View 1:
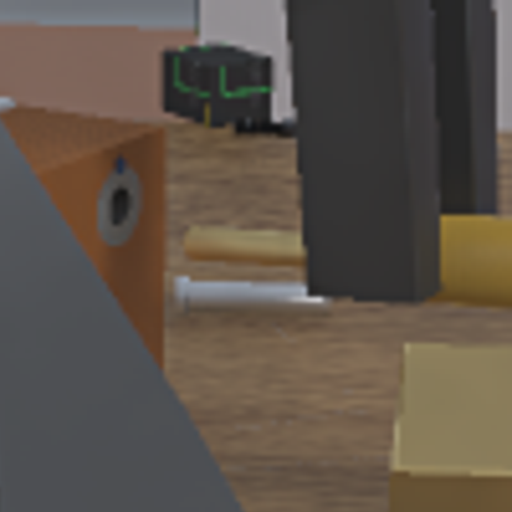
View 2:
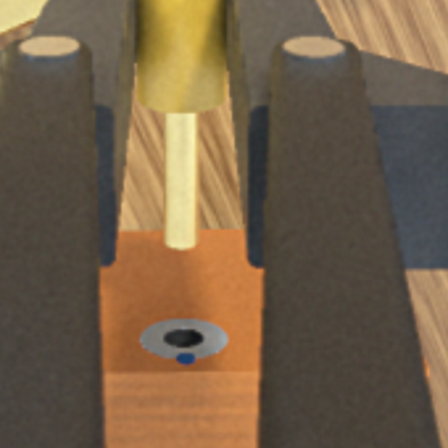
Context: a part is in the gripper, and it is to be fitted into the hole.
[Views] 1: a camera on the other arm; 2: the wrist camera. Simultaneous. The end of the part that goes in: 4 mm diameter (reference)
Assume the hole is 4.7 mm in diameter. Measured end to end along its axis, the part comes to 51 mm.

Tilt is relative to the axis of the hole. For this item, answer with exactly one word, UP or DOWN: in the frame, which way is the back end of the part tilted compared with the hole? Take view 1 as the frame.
UP
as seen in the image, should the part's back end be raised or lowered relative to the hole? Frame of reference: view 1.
it should be lowered.
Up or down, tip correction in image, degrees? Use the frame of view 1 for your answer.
Up 5°
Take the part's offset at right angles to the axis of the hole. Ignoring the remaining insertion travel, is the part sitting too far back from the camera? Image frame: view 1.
Yes.
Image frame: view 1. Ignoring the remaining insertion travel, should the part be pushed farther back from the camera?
No.
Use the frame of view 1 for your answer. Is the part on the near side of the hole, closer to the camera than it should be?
No
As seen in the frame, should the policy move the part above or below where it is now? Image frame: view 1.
Above
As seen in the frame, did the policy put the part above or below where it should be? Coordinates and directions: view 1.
Below
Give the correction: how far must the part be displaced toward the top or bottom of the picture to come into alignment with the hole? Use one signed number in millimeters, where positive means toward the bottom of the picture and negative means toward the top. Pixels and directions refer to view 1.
-2.8 mm
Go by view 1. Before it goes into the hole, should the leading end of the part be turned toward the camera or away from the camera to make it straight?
toward
